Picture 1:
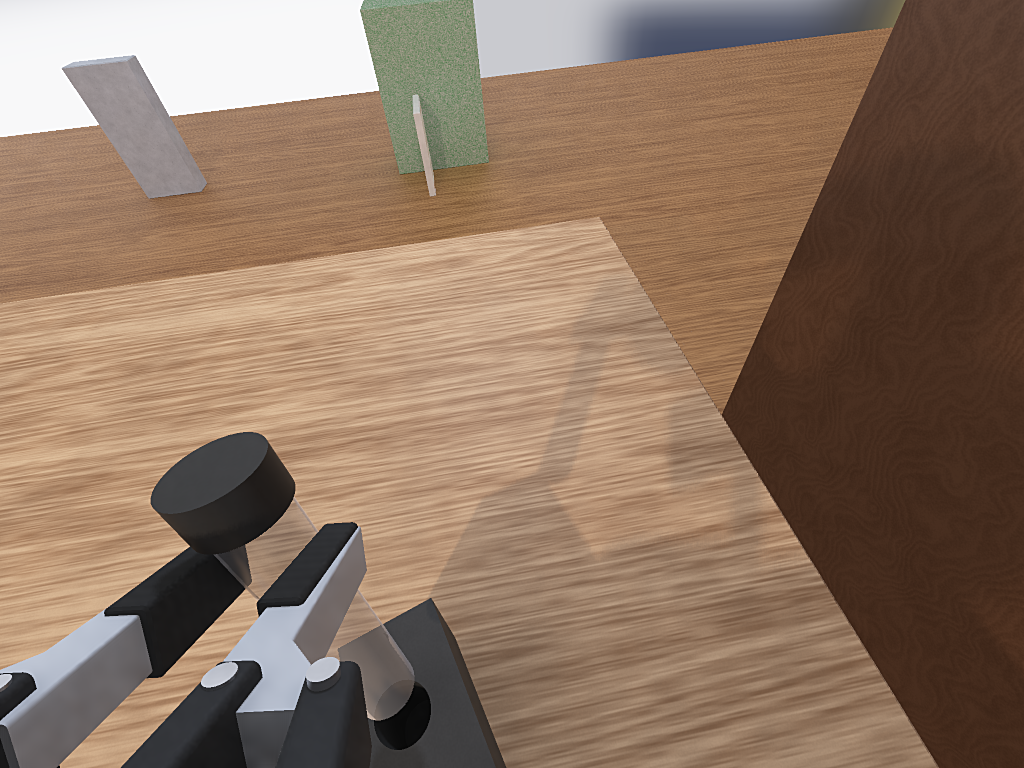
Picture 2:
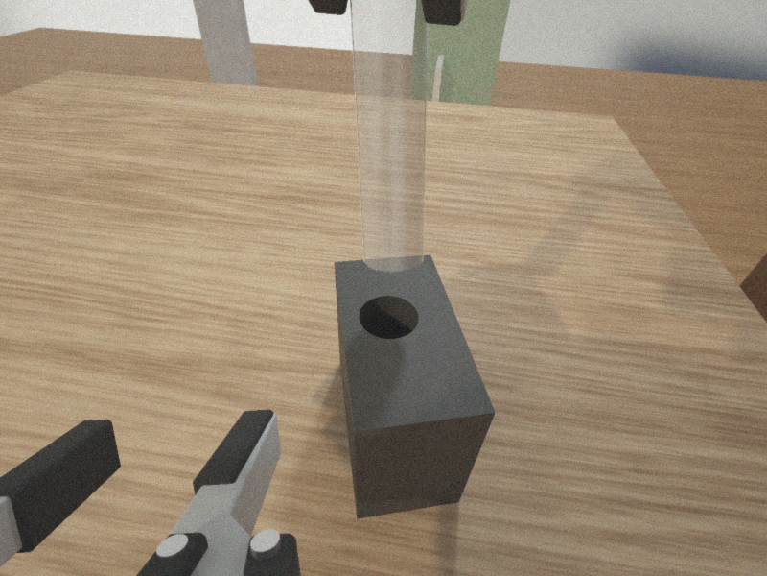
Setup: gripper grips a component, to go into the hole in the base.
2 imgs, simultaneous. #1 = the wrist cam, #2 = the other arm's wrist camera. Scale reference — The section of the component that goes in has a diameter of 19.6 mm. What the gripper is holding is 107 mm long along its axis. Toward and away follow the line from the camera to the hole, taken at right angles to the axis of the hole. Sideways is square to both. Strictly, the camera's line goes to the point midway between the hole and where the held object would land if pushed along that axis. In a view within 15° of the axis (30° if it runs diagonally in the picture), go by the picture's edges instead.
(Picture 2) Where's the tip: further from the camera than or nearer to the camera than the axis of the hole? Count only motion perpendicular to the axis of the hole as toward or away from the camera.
Further

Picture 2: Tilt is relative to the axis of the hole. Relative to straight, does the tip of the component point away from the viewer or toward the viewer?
toward

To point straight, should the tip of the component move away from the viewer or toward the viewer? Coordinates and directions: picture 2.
away

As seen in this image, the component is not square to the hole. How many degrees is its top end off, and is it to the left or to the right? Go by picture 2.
4 degrees, to the left

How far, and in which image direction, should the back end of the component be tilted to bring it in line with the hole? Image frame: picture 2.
4° to the right
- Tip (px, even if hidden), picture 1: (387, 687)
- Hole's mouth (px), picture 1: (402, 713)
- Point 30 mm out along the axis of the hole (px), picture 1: (380, 700)
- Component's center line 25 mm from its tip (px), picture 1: (359, 653)
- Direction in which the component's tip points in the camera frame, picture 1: [0.20, 0.81, 0.56]
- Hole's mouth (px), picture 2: (388, 316)
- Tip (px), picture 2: (393, 261)
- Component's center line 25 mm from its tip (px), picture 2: (392, 185)
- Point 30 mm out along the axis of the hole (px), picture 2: (393, 247)
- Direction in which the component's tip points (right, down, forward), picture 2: [0.03, 0.89, 0.46]
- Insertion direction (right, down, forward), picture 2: [-0.03, 0.74, 0.67]
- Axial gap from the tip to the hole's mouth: 21 mm
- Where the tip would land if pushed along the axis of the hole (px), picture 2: (390, 306)
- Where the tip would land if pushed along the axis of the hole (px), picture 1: (402, 697)

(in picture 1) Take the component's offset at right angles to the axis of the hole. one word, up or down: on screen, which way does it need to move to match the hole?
down

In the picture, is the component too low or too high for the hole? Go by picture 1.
It's too high in the picture.
